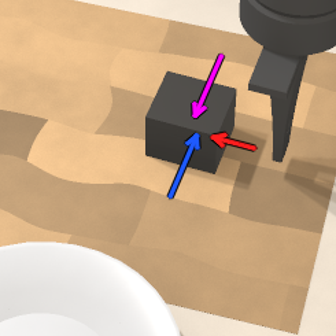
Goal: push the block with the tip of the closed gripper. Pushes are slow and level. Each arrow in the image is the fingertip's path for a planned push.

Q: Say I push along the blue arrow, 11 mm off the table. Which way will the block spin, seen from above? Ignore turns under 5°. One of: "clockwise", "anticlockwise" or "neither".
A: anticlockwise
